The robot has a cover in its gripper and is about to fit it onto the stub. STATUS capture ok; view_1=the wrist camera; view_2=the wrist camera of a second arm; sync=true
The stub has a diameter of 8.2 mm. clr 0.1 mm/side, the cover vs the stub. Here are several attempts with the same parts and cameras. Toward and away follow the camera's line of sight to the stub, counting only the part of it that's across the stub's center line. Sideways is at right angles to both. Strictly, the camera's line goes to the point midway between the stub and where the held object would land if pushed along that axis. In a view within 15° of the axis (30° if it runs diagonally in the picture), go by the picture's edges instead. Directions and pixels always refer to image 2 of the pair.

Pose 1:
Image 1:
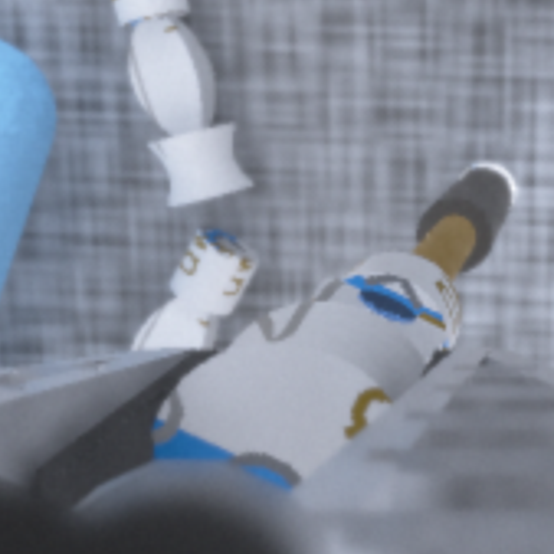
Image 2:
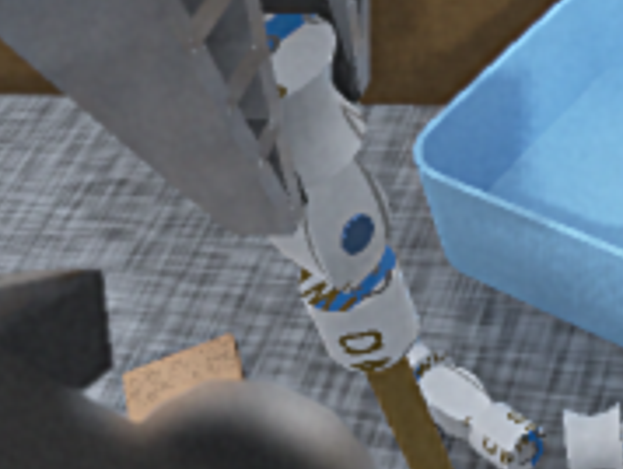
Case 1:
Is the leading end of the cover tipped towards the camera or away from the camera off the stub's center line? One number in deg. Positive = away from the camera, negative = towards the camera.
0
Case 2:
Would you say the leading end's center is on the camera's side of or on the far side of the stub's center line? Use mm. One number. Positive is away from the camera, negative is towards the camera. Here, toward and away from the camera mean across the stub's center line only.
0
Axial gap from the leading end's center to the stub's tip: 6 mm

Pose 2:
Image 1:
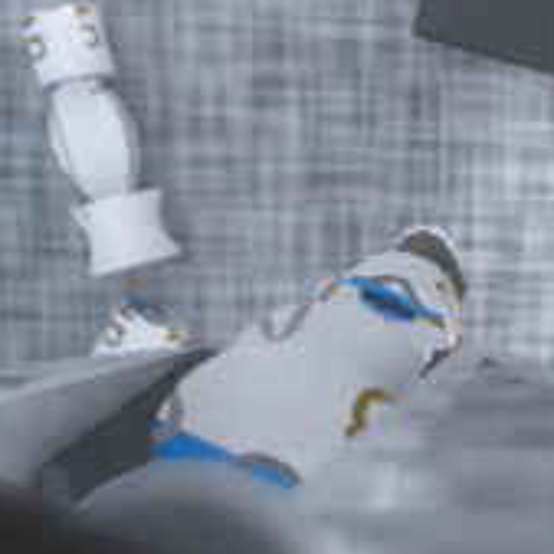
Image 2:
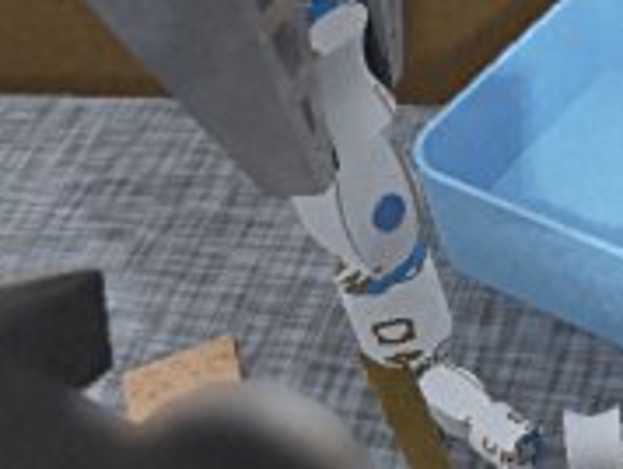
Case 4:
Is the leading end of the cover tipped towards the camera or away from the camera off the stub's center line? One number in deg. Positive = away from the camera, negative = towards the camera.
-9
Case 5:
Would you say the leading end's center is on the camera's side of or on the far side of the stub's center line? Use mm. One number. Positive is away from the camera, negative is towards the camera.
1
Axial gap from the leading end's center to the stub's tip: 2 mm

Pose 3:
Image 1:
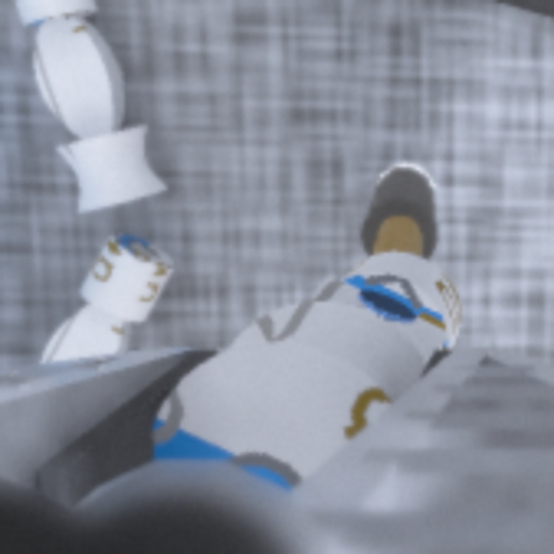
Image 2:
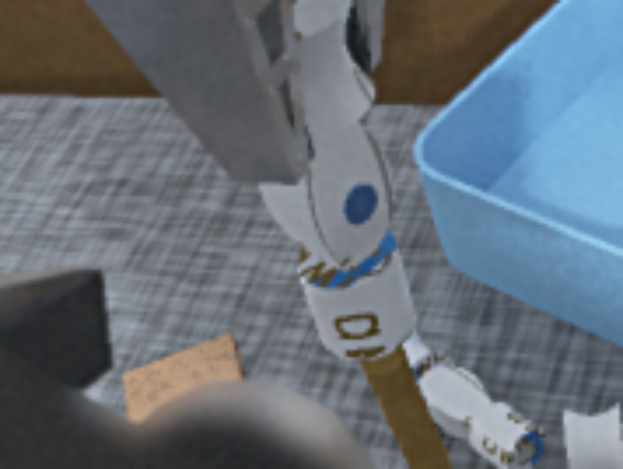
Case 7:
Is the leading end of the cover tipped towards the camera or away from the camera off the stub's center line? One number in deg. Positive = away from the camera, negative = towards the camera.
-6
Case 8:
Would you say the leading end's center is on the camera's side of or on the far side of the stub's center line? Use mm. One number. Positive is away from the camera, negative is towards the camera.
-1
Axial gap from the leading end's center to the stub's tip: 10 mm

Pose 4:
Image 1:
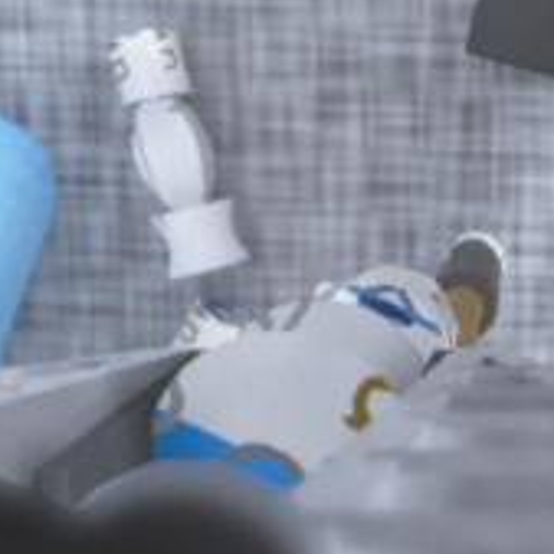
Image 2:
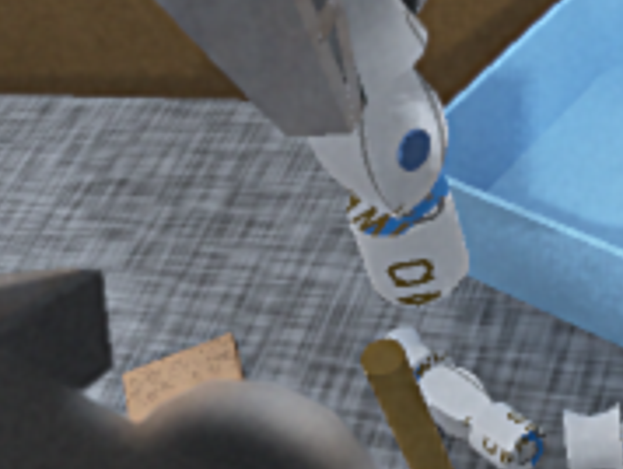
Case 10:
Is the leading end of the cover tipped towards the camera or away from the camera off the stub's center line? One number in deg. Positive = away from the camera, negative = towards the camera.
-2
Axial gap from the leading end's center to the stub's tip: 18 mm

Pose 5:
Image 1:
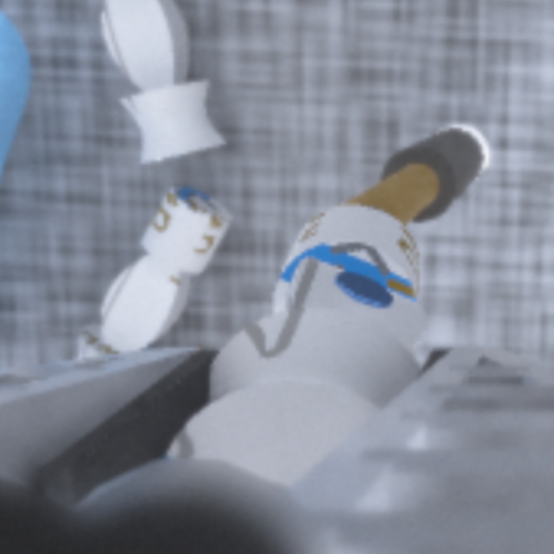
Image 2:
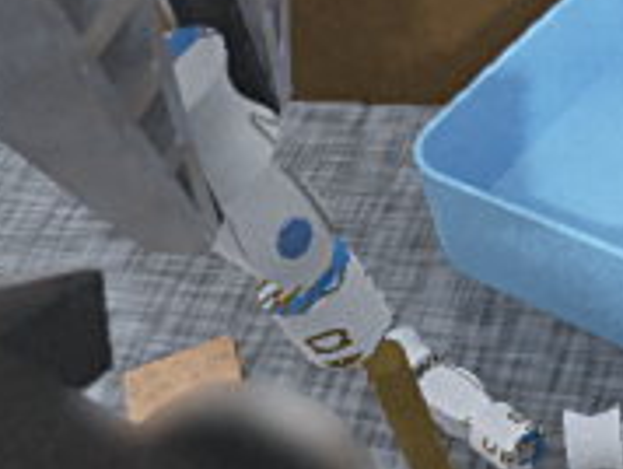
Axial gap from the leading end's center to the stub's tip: 10 mm

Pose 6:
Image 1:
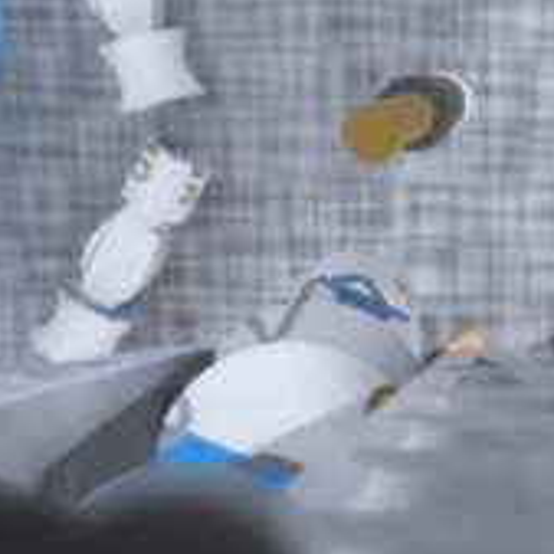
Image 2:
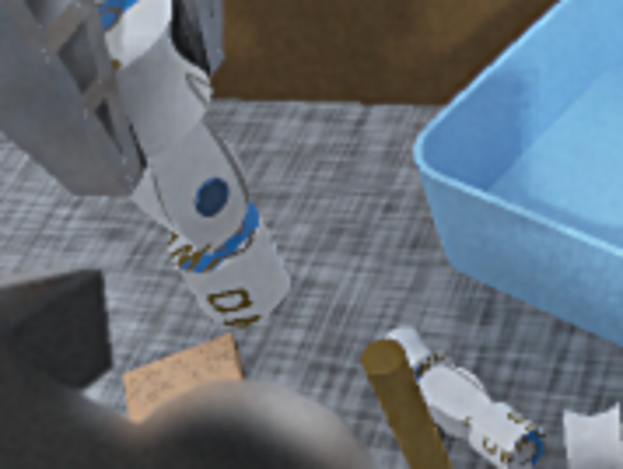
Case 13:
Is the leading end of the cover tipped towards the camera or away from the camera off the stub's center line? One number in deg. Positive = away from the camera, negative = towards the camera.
3
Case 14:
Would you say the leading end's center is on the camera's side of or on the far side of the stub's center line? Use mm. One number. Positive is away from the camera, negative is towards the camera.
15
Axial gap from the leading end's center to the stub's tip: 14 mm
